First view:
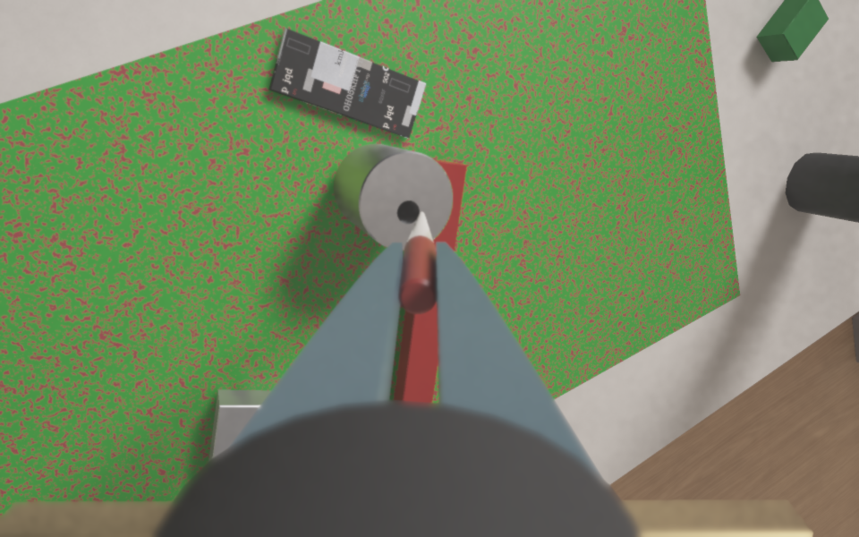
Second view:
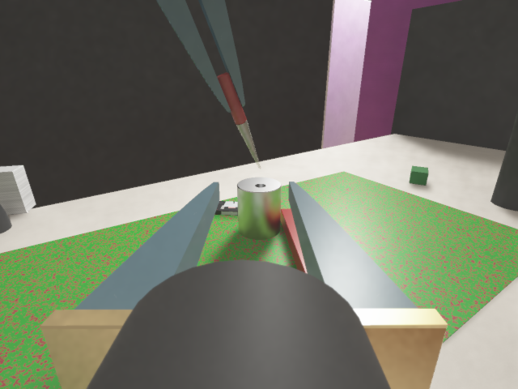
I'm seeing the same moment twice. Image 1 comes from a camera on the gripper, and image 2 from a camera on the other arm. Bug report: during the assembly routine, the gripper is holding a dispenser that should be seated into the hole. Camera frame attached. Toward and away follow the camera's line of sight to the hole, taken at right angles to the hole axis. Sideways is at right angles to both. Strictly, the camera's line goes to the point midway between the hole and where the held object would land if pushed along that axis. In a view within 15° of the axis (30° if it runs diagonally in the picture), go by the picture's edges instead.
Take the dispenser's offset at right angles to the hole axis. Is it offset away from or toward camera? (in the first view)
Toward
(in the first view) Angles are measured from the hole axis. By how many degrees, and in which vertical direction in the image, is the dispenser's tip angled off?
13.6° up
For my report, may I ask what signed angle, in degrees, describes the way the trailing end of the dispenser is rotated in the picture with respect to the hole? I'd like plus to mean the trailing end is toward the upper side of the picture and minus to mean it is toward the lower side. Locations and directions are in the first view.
-13.6°
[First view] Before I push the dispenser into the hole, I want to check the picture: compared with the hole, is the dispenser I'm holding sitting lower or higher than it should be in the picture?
higher
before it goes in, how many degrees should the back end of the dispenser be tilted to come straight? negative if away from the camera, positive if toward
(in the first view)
-17.2°
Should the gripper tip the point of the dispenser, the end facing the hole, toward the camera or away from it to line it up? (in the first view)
Toward the camera
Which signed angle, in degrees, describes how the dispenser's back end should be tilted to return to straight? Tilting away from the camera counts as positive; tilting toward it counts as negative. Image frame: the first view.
+17.2°
